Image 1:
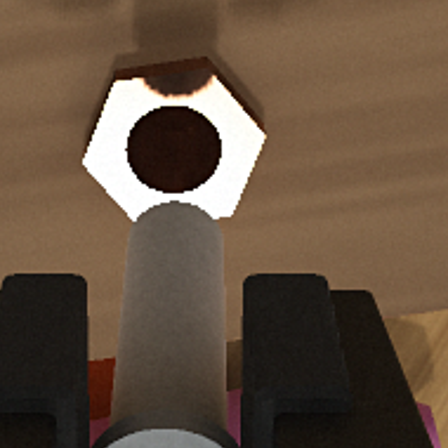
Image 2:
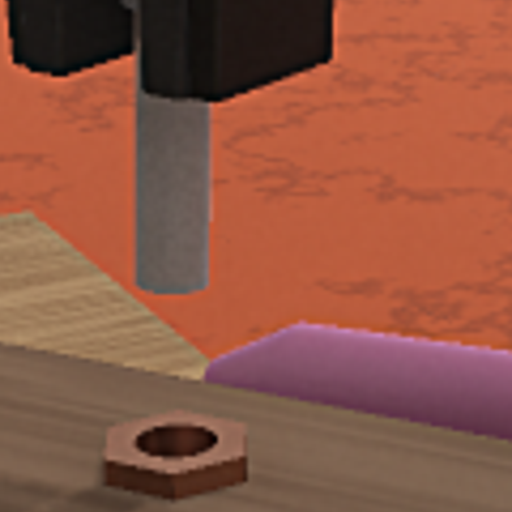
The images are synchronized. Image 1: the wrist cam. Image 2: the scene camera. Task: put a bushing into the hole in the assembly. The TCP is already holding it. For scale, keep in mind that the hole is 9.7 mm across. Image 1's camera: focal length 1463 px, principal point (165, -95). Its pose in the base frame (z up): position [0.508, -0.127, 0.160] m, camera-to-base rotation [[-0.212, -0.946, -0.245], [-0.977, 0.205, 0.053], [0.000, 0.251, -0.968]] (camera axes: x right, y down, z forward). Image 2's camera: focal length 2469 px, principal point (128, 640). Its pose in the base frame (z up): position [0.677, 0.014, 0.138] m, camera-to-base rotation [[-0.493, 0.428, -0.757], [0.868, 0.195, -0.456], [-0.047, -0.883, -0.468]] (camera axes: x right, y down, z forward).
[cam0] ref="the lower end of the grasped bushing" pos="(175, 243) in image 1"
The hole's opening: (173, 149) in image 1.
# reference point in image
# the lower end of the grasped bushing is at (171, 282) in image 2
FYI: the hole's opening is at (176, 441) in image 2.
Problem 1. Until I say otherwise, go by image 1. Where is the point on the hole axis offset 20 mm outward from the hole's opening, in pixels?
(175, 244)
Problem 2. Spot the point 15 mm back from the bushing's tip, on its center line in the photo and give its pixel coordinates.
(171, 342)
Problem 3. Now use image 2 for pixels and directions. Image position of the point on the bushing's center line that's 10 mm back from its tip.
(172, 195)
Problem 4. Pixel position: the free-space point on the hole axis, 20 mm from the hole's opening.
(169, 276)
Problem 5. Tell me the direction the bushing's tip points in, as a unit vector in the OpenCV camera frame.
[0.00, 0.89, 0.45]
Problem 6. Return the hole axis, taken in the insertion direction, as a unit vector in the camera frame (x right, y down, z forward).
[0.05, 0.88, 0.47]
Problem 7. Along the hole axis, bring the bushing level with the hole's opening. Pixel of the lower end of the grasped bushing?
(177, 439)
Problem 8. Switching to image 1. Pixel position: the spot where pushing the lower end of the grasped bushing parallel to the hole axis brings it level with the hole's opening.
(174, 153)
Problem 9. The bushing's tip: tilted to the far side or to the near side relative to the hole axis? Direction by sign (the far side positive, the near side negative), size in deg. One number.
-3
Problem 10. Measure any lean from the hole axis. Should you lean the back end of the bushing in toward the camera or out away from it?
toward
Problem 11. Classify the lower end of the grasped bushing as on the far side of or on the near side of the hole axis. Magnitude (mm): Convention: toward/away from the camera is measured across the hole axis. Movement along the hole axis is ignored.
far side, 0.4 mm
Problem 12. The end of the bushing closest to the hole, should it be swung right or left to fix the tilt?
It should be swung left.
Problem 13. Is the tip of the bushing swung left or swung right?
It's swung right.
